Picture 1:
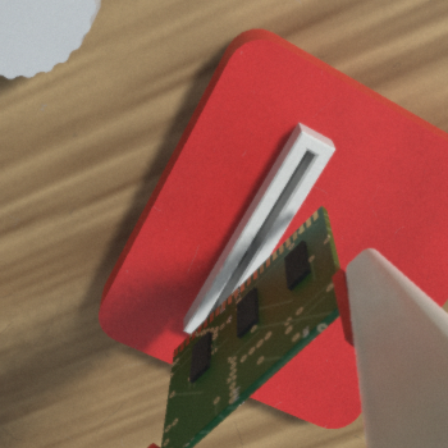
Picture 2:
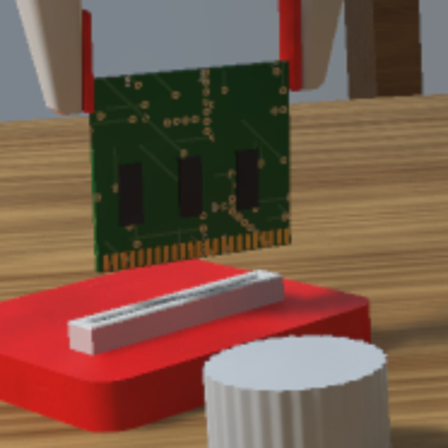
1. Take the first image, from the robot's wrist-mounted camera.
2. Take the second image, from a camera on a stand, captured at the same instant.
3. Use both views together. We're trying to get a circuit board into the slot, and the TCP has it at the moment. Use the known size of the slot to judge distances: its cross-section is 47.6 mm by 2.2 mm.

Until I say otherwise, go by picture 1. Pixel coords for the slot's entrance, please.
[255, 246]

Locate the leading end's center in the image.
[246, 283]

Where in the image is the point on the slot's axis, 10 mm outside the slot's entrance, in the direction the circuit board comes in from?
[258, 266]

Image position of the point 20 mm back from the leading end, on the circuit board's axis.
[247, 329]

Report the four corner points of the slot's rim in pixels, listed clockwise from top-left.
[306, 150], [315, 155], [209, 330], [201, 327]

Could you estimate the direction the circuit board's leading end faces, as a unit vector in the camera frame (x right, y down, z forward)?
[0.01, -0.53, 0.85]

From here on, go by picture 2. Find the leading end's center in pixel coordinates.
[195, 258]

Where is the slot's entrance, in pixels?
[179, 296]

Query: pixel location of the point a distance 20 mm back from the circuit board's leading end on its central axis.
[193, 170]

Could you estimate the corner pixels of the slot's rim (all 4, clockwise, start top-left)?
[88, 320], [258, 273], [264, 275], [94, 322]

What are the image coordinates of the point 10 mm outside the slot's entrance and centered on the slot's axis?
[176, 252]

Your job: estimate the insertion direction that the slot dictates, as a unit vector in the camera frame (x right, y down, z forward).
[0.05, 0.97, 0.23]

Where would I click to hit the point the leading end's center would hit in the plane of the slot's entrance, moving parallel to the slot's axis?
[198, 291]

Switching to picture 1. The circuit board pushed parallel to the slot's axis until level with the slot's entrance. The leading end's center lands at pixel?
[244, 267]

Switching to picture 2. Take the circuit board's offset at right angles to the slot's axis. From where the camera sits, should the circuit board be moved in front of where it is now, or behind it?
in front

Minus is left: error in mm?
4 mm

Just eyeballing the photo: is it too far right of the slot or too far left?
It's too far right.

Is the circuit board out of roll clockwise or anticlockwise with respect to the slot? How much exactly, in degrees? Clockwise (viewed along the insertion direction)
Clockwise, 14 degrees

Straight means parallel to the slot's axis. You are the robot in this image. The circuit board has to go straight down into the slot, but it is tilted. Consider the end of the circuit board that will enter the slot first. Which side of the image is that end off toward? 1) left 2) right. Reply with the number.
1

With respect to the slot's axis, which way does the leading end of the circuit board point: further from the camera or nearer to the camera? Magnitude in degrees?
Further, 2 degrees

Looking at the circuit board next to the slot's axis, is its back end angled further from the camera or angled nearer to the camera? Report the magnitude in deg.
Nearer, 2 degrees

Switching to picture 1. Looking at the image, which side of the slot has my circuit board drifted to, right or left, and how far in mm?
Left, 3 mm

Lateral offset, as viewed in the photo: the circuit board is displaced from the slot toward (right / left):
Left

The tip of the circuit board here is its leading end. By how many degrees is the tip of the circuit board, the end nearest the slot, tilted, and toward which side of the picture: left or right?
3° to the right

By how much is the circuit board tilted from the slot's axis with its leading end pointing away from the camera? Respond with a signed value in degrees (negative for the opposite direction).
1

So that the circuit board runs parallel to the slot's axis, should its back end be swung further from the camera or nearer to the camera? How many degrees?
Further, 1 degree
